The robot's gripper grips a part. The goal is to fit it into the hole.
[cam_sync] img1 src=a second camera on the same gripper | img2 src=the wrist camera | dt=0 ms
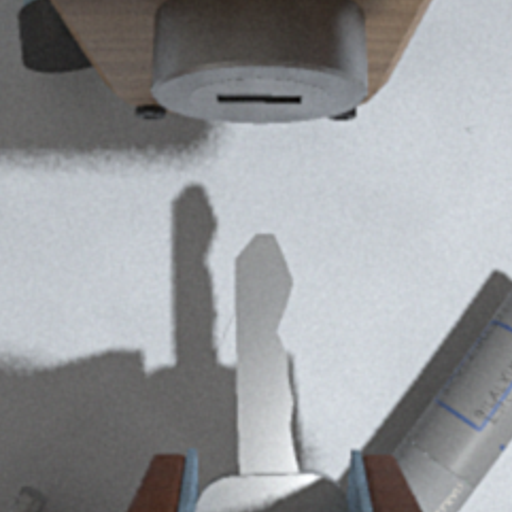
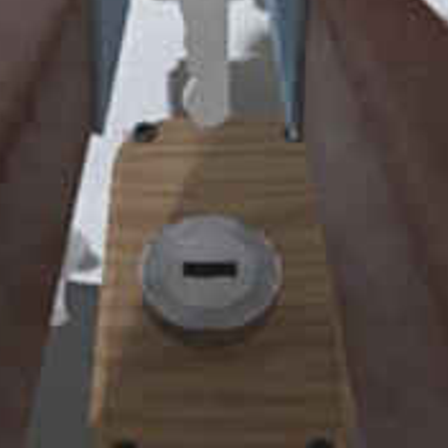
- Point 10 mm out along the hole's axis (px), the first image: x=259, y=202
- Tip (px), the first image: x=264, y=234
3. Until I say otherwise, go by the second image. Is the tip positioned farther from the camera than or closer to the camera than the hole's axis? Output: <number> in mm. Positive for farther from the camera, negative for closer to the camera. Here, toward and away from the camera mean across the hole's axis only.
+21
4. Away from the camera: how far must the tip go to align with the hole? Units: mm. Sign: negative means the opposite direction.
-21
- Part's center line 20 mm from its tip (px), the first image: x=269, y=402
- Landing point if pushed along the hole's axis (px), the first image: x=264, y=145
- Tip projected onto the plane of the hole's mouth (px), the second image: x=205, y=161
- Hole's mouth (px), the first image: x=259, y=98
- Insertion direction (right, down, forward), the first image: [-0.01, -0.98, 0.18]
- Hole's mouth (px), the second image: x=209, y=269
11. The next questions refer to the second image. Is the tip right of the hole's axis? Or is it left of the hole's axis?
Left
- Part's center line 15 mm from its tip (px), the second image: x=203, y=59
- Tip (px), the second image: x=205, y=121
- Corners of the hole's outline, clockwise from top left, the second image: x=182, y=261, x=237, y=261, x=237, y=277, x=181, y=278
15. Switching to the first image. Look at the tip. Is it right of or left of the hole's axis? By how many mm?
1 mm right
